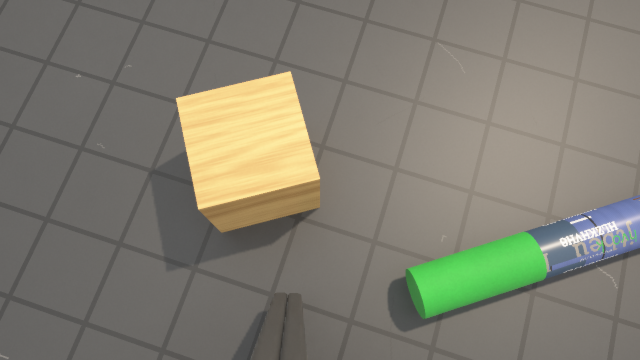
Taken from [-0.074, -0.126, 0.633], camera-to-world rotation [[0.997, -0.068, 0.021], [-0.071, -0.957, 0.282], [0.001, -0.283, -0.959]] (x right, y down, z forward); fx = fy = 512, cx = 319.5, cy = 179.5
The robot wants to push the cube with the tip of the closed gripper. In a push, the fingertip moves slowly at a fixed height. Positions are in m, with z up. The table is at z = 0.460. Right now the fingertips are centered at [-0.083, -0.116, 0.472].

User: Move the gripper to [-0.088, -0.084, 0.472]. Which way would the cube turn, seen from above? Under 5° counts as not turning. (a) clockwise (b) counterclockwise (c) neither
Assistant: c
